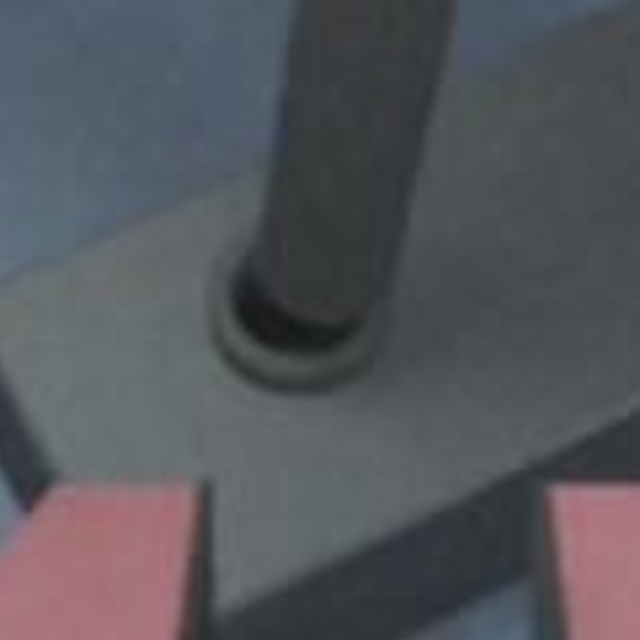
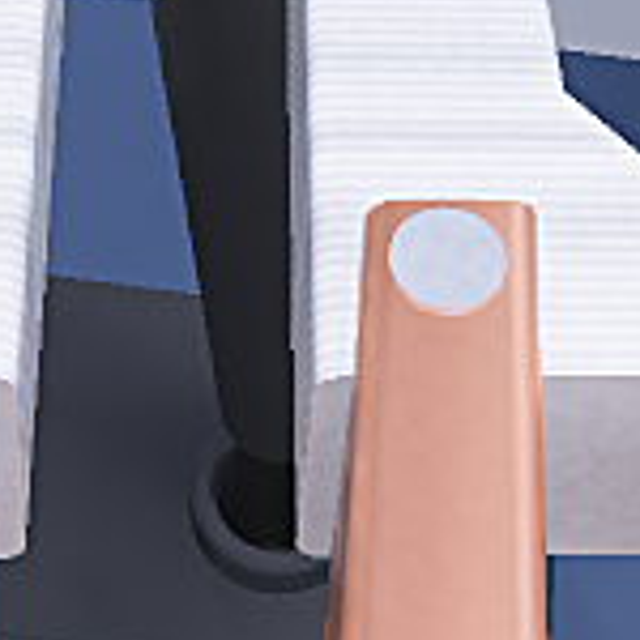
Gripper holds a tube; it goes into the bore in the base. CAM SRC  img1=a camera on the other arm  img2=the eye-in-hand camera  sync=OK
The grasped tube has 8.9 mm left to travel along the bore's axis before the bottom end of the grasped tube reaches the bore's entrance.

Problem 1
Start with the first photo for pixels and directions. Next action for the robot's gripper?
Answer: Swing the tube's back end 4° left and 5° closer to the camera, pivoting on its leading end. Shift the tube 1.8 mm left and 2.2 mm farther from the camera. Then slide it straight in.
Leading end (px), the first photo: [325, 264]
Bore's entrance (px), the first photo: [300, 291]
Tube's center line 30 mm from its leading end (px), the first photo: [371, 15]
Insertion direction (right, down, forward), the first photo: [-0.05, 0.49, 0.87]
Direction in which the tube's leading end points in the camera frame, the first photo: [-0.12, 0.56, 0.82]
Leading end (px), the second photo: [285, 400]
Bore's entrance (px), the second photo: [280, 486]
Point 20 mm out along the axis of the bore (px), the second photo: [292, 359]
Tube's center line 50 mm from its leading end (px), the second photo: [237, 34]
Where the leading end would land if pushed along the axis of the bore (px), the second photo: [280, 455]
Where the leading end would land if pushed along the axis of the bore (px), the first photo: [321, 317]
